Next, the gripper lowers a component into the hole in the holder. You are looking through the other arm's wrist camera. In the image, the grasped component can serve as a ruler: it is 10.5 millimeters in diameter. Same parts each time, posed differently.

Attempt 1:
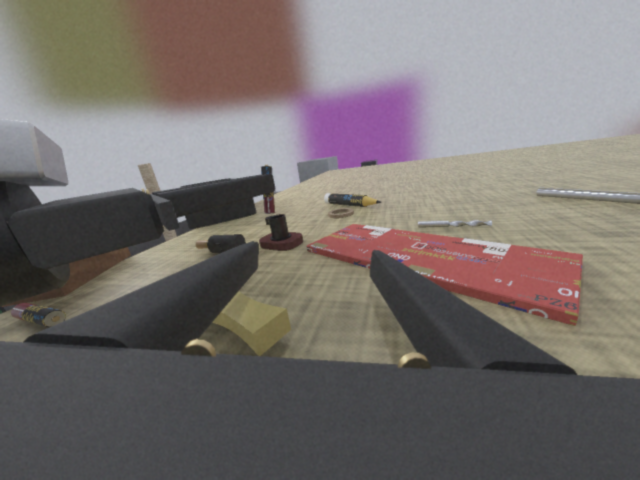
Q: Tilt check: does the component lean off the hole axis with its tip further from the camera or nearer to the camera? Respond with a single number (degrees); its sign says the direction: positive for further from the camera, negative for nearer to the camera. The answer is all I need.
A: -7
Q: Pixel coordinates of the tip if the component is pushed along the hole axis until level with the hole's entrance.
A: (270, 214)
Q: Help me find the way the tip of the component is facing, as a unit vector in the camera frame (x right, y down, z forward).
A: [0.03, 0.98, 0.20]

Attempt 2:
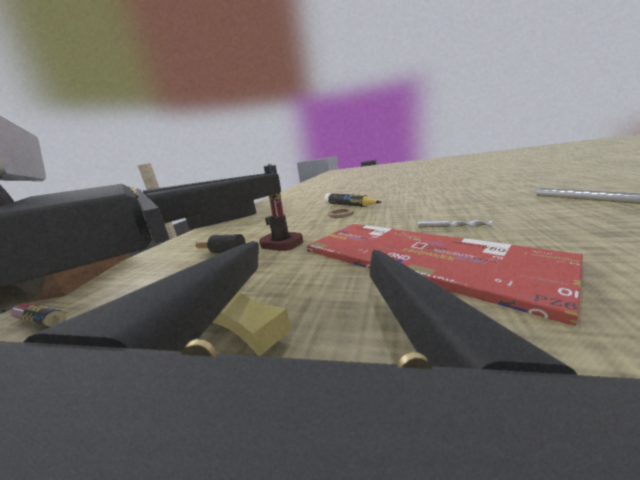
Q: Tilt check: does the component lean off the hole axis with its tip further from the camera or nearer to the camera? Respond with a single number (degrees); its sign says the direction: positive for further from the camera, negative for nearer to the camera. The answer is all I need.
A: +2
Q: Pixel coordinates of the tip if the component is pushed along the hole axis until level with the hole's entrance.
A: (278, 217)
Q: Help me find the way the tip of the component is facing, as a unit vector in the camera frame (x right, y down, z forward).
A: [0.10, 0.93, 0.35]

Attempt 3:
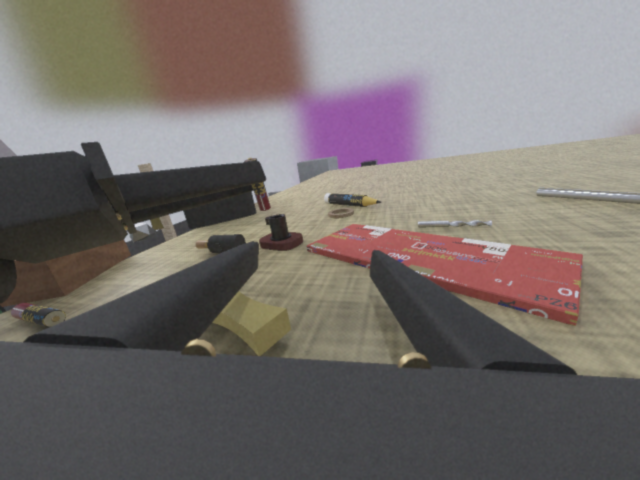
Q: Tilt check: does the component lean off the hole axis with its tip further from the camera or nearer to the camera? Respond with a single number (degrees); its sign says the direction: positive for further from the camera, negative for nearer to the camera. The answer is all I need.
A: +11
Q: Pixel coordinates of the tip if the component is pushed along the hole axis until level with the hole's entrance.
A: (267, 218)
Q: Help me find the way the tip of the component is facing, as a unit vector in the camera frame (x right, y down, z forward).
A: [0.16, 0.84, 0.52]

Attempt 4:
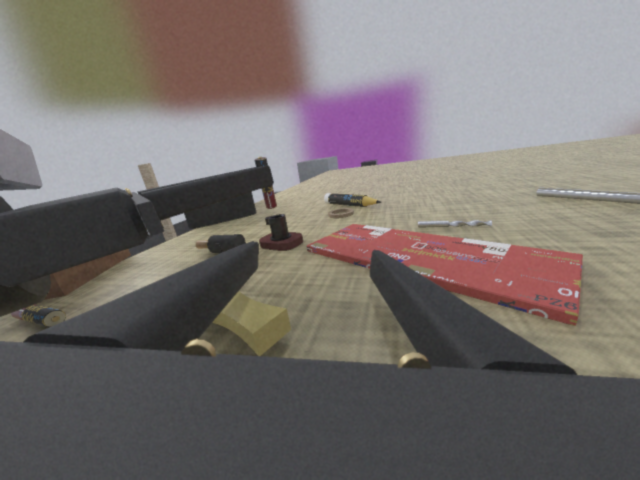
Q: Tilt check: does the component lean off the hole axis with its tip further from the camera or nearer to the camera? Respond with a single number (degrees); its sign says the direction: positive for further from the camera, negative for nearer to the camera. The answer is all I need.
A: +11
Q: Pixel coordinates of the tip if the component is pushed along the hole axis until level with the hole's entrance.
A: (273, 216)
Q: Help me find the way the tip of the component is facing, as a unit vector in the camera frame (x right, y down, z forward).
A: [0.11, 0.86, 0.50]

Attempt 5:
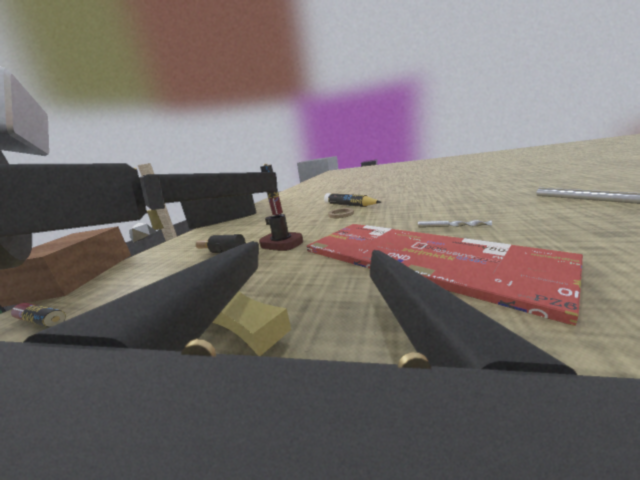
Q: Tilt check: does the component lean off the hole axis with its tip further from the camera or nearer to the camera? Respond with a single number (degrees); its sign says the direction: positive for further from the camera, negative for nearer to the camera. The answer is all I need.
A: 0
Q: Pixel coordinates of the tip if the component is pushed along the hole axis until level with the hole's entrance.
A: (278, 216)
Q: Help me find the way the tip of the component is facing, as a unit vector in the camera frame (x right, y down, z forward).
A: [0.18, 0.92, 0.34]

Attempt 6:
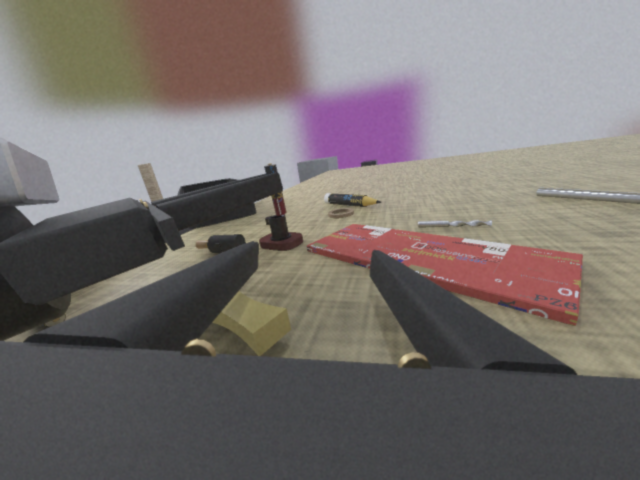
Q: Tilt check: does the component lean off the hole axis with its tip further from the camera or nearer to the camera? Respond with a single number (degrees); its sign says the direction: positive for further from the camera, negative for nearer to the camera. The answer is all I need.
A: +4
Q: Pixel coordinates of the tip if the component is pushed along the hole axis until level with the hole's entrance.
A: (281, 216)
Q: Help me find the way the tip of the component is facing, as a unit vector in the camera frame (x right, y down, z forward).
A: [0.15, 0.90, 0.41]

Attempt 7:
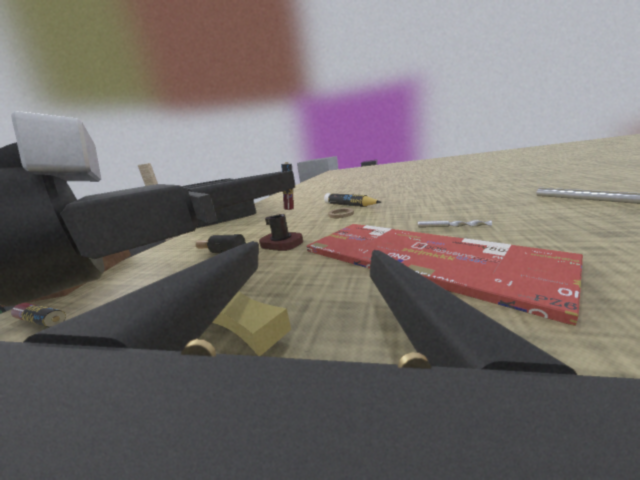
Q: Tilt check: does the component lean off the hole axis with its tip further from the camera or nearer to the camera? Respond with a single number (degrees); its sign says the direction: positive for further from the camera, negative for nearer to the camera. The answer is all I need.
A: +2
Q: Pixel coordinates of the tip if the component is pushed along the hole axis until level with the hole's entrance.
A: (289, 210)
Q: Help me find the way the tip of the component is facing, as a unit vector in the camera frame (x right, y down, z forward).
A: [0.00, 0.94, 0.34]

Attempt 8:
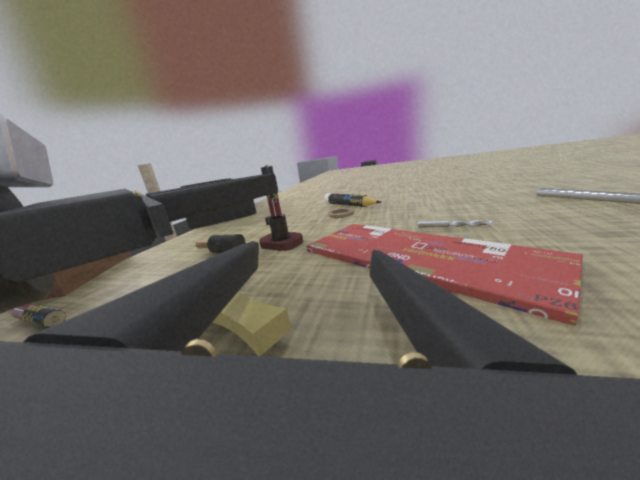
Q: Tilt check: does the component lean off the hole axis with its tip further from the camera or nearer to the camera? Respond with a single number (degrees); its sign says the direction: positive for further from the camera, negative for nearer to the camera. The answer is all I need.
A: 0
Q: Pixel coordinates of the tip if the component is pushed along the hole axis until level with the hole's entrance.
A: (276, 216)
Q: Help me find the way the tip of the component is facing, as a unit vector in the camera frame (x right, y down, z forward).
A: [0.14, 0.93, 0.33]
